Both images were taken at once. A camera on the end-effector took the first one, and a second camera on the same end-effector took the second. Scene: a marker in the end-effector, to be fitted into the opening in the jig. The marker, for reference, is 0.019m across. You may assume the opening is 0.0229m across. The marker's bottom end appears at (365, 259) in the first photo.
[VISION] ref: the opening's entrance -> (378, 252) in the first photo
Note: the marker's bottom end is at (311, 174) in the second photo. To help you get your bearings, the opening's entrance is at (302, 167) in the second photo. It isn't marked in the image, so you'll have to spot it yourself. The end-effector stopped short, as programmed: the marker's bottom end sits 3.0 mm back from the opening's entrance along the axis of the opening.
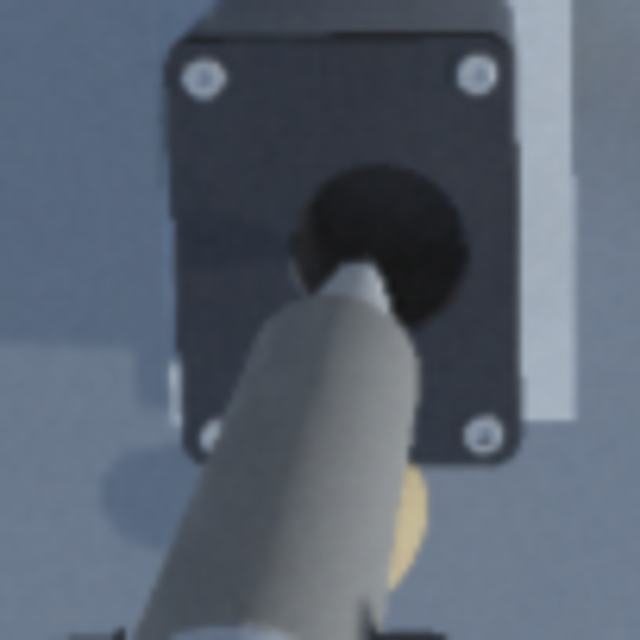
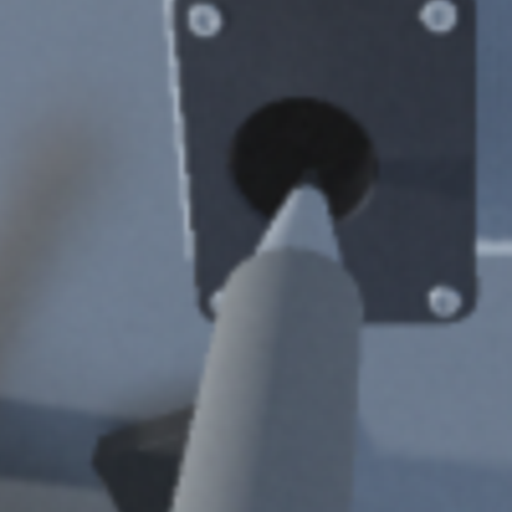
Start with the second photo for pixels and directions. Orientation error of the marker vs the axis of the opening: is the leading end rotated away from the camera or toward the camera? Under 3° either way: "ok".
ok
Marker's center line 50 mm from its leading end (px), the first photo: (328, 393)
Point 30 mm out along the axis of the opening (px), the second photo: (286, 253)
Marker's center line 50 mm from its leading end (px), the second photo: (288, 330)
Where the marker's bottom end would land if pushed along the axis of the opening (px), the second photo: (312, 167)
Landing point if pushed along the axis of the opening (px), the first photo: (366, 252)
